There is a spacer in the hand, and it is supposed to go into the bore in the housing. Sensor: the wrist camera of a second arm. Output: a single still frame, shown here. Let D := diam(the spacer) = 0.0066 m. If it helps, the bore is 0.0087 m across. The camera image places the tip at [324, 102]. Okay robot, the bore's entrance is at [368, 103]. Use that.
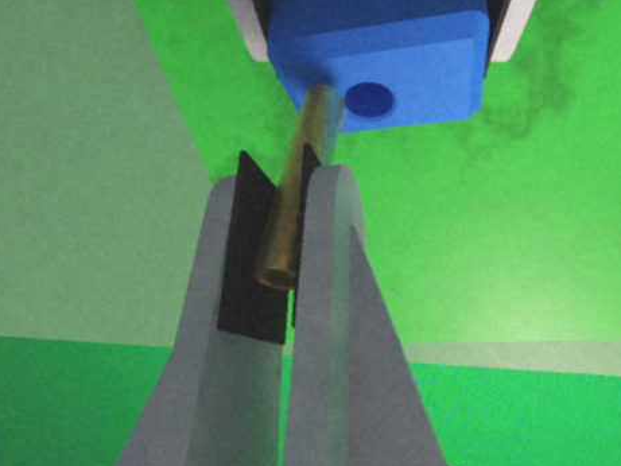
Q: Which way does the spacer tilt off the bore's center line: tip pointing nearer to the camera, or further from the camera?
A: Further

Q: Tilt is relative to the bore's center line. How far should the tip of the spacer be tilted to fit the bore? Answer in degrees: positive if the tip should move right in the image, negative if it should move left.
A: -7°

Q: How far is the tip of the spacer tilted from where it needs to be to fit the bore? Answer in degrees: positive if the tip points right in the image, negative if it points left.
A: +7°

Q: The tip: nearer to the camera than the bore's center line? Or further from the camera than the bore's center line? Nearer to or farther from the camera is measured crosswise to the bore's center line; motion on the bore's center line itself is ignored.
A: Nearer

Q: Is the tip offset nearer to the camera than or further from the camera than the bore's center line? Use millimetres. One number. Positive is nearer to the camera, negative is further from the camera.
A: +3

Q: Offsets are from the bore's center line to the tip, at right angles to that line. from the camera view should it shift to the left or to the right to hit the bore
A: to the right

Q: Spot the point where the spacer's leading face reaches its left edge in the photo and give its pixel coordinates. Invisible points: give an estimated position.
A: [303, 99]

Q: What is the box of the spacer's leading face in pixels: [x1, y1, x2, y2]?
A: [303, 84, 344, 118]

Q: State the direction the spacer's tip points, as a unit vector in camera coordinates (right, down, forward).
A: [0.11, -0.88, 0.46]

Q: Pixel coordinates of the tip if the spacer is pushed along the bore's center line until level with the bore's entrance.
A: [325, 86]

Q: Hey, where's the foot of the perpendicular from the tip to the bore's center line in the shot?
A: [368, 119]

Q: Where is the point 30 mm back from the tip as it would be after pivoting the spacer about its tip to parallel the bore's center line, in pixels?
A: [315, 284]

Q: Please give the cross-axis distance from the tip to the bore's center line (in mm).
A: 8 mm
